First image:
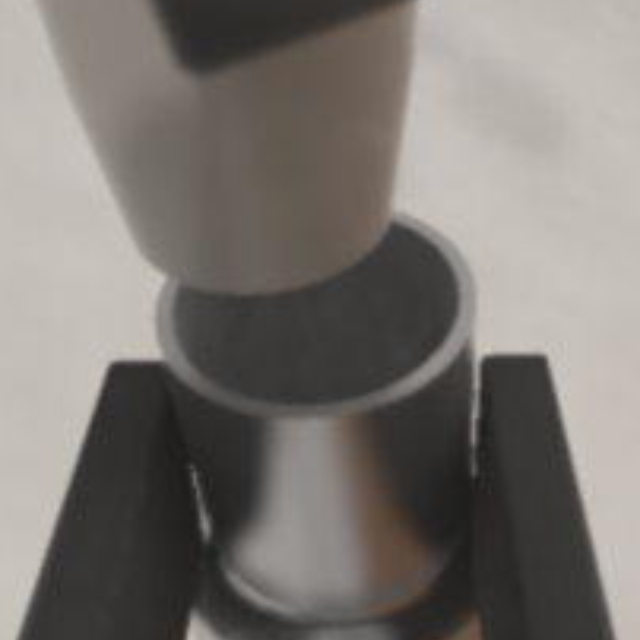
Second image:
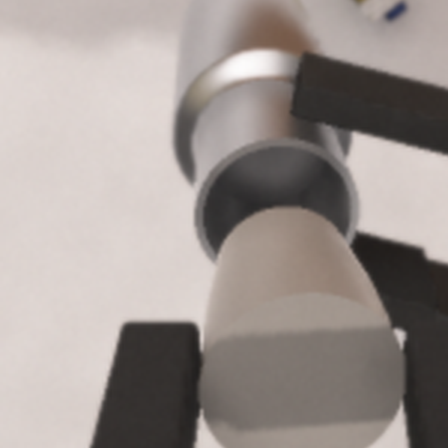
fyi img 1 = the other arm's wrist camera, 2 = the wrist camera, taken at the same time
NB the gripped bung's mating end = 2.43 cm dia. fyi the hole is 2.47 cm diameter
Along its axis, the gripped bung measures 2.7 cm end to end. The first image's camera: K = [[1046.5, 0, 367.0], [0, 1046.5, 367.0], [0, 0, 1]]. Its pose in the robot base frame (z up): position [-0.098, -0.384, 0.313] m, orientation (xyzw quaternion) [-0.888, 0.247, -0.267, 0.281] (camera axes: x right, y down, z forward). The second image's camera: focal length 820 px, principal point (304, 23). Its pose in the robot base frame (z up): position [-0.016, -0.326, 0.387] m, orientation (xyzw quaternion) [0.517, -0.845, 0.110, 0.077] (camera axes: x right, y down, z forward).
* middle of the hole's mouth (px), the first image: (315, 298)
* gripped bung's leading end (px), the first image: (261, 206)
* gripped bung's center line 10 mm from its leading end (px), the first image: (246, 92)
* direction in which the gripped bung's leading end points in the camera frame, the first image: [0.04, 0.70, 0.71]
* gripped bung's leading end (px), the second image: (283, 267)
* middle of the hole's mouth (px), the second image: (278, 214)
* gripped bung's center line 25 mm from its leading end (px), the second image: (302, 375)
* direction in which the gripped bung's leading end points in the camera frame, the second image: [-0.12, -0.25, 0.96]
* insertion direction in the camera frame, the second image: [-0.12, -0.27, 0.96]
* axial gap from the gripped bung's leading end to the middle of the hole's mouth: 1.04 cm
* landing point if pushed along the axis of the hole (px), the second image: (277, 232)
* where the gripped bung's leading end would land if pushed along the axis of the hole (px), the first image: (277, 305)
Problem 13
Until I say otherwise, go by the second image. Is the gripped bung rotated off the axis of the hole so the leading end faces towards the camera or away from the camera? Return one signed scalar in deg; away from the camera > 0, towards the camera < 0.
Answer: 1
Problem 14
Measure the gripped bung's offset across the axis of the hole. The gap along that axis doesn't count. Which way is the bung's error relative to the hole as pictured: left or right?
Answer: Left
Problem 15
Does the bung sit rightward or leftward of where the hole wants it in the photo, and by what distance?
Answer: Leftward, 0.7 mm
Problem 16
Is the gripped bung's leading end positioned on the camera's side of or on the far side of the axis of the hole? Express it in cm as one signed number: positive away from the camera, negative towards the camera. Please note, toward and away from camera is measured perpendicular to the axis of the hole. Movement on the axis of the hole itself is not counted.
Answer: 0.32
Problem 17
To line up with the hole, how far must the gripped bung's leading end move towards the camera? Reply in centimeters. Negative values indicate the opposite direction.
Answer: 0.32
